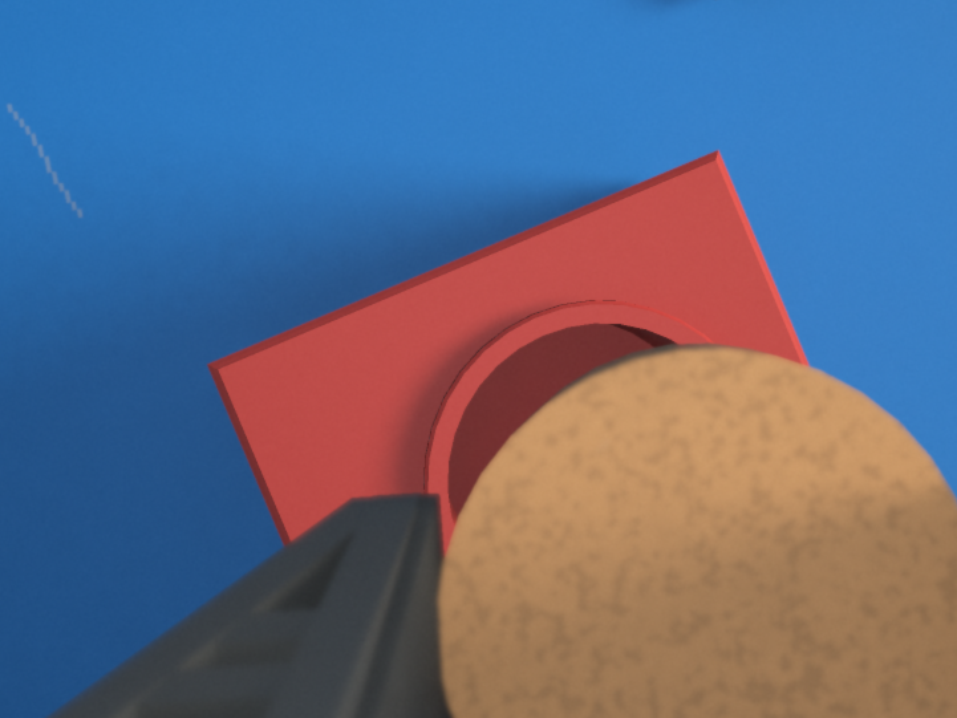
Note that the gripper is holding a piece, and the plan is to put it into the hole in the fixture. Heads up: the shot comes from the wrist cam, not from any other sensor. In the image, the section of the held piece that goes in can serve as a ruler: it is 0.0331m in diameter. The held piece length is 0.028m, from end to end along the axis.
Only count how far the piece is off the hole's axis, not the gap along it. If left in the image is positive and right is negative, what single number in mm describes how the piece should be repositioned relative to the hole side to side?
+2 mm
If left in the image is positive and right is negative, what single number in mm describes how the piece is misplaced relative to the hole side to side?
-2 mm
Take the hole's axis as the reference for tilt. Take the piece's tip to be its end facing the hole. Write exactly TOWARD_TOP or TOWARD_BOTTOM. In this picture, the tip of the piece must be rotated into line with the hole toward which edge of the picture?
TOWARD_BOTTOM
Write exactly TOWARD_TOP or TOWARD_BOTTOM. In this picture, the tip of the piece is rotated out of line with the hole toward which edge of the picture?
TOWARD_TOP
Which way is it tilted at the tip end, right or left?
right
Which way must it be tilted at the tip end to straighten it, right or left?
left
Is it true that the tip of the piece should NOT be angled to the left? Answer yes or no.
no
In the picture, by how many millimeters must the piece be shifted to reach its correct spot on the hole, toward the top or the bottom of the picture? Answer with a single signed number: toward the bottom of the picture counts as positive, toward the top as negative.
+1 mm
